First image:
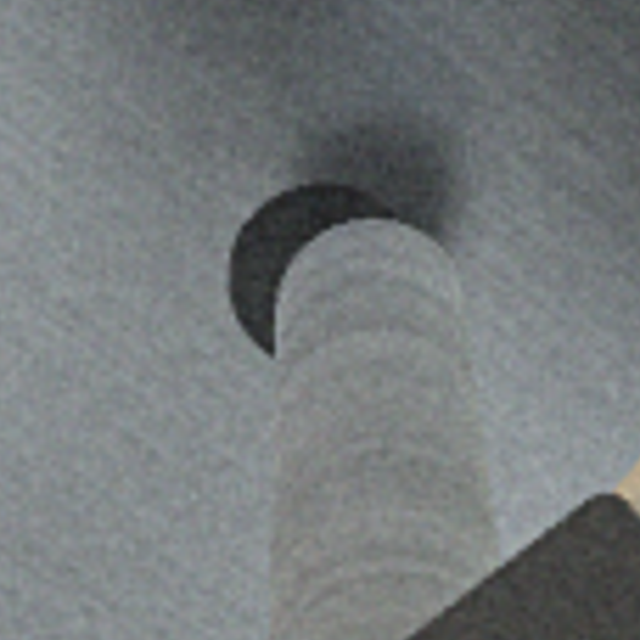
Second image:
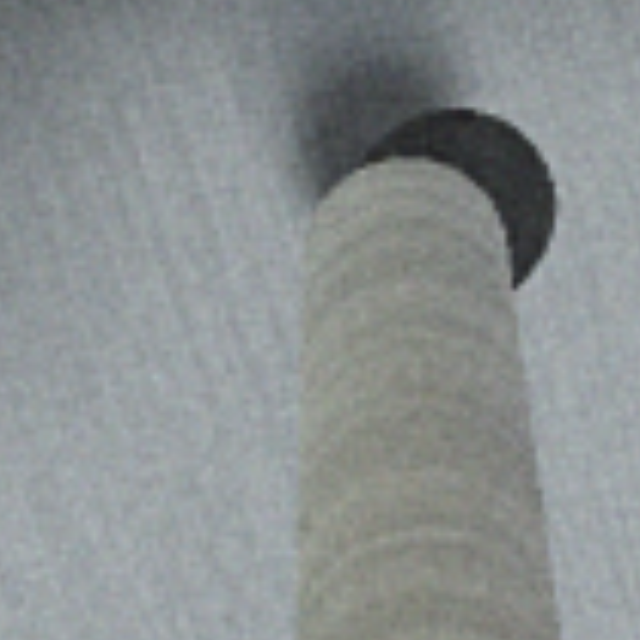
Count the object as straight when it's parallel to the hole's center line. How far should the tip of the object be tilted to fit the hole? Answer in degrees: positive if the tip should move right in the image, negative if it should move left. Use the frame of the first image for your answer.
+2°
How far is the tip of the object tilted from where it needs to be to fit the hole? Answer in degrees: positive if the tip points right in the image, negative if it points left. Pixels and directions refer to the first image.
-2°
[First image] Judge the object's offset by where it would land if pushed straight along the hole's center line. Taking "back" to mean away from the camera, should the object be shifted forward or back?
back
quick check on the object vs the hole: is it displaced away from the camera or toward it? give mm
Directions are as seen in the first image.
toward the camera, 1 mm
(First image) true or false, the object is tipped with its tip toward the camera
false
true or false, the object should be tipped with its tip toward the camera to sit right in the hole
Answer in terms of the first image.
true
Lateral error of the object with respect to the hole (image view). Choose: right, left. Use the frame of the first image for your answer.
Right
